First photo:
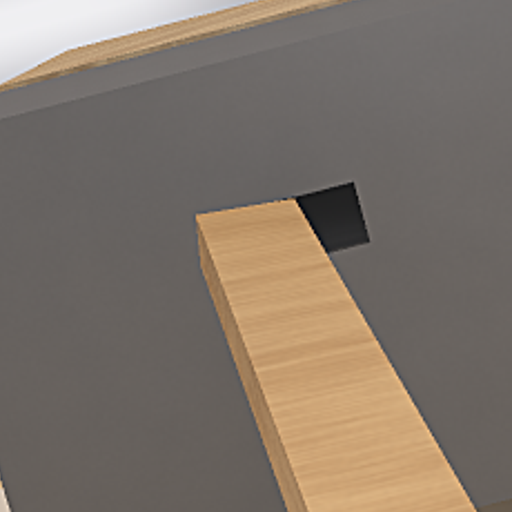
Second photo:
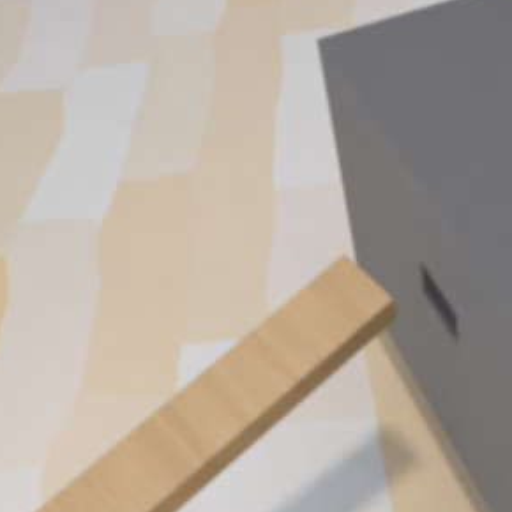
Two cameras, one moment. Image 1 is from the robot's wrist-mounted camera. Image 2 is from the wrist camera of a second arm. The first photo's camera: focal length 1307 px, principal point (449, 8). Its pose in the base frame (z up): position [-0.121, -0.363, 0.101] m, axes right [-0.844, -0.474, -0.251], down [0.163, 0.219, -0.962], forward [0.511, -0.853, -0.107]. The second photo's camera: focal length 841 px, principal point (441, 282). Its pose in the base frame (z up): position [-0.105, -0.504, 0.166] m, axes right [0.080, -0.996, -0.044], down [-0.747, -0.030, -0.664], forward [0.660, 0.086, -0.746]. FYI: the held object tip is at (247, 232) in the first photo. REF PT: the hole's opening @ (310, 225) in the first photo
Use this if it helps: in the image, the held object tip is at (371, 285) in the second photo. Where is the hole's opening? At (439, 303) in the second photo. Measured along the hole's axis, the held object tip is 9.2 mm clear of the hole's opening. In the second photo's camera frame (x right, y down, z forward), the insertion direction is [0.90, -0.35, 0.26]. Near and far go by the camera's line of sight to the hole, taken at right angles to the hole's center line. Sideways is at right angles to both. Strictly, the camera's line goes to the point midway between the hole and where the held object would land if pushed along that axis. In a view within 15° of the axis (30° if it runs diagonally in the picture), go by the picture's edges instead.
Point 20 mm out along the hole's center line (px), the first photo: (295, 273)
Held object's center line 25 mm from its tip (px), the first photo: (291, 325)
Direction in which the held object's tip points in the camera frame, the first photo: [-0.32, -0.23, 0.92]
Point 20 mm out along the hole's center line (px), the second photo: (326, 349)
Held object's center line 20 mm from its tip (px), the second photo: (276, 366)
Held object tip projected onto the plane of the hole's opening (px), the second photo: (422, 265)
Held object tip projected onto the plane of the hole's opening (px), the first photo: (257, 212)
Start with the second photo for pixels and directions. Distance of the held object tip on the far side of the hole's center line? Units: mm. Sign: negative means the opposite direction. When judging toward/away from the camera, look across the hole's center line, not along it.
1.3
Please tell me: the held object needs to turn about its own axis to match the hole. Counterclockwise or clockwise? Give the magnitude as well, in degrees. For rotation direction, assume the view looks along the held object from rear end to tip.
10.5° counterclockwise
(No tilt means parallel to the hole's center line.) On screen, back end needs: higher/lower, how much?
Higher, 19.3°
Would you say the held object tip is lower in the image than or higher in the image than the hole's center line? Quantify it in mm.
6.9 mm higher
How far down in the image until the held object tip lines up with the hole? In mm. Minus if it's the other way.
6.9
